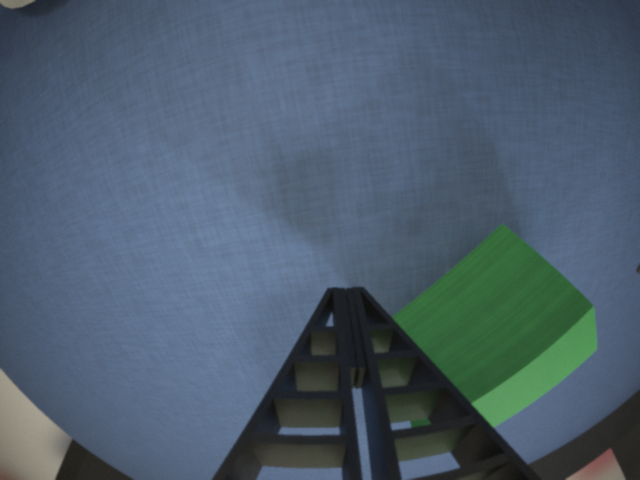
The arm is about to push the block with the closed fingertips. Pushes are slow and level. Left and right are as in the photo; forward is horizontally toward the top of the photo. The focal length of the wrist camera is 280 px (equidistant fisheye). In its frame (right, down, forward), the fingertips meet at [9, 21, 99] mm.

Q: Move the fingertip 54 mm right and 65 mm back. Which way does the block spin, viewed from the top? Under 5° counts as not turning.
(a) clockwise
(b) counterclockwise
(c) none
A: b
